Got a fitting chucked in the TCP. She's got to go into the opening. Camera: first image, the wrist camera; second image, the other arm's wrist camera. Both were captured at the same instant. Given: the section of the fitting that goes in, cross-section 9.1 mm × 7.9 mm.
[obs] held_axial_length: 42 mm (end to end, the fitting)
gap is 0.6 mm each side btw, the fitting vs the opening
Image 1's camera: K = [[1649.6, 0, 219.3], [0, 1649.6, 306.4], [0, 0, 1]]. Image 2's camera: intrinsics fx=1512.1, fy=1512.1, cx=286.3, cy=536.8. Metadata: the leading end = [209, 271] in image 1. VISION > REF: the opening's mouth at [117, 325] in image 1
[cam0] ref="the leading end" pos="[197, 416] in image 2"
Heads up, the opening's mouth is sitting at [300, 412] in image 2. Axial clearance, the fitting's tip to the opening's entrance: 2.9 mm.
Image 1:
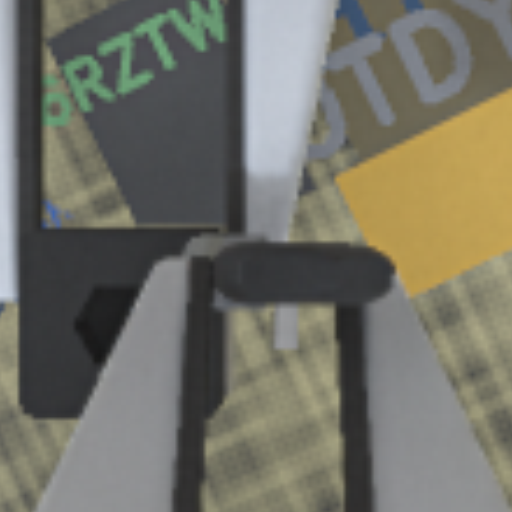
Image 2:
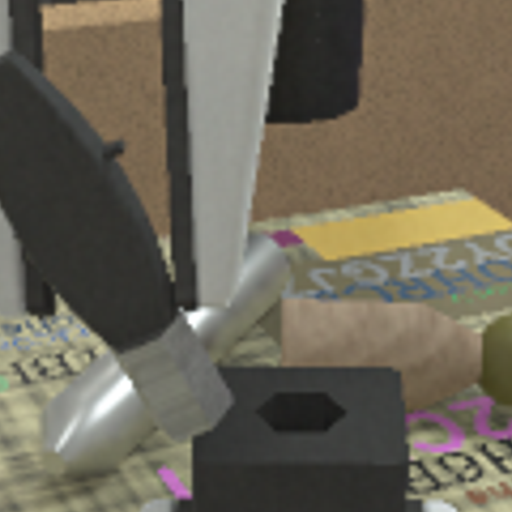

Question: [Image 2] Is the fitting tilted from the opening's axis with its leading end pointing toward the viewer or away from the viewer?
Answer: away
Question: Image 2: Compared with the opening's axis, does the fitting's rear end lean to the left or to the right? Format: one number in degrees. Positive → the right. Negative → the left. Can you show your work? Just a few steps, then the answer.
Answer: Leading end at [197, 416]
30 mm back along its center line: [55, 178]
If it were straight, that would be at [188, 145]
The difference has a component of 135.1 px to the left
At about 10.37 px/mm, that's 135.1 / 10.37 = 13.0 mm
Its rear end leans asin(13.0 / 30) = 26° that way, so its leading end points to the right
So: -26
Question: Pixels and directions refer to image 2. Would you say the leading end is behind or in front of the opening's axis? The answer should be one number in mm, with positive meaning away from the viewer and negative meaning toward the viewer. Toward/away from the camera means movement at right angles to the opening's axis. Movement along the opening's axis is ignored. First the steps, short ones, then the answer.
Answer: Leading end at [197, 416], opening at [300, 412]
Gap along the axis ≈ 2.9 mm
Pushed straight in, it lands at [198, 440]
Its miss has a component of 27.4 px toward the viewer
Scale that way ≈ 4.53 px/mm
Offset = 27.4 / 4.53 = 6.0 mm
So: -6.0
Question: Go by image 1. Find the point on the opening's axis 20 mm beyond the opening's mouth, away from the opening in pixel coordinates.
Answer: [86, 342]
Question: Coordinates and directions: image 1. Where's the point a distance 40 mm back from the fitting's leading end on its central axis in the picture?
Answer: [356, 274]
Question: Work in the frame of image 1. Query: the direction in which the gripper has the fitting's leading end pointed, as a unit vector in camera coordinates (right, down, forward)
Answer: [-0.34, -0.03, 0.94]
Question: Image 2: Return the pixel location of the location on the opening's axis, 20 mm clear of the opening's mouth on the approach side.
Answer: [303, 245]
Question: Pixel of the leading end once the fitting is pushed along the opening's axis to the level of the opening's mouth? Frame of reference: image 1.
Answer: [212, 270]
